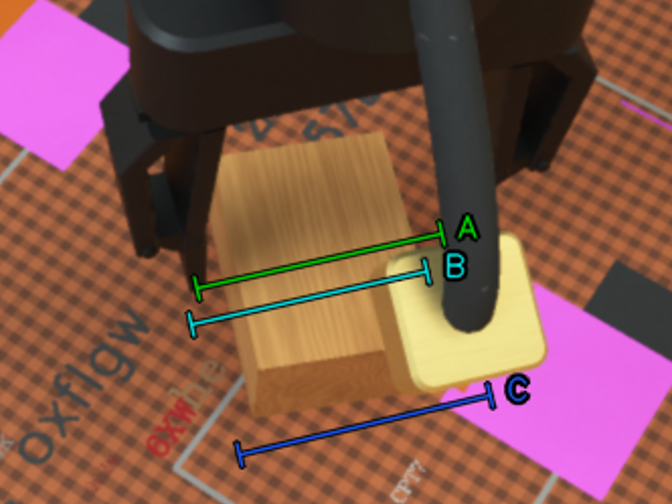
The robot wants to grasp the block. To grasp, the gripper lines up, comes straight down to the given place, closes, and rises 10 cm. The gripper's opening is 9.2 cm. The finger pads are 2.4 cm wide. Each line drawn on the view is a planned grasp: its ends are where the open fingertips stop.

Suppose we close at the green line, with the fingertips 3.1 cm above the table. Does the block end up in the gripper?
Yes
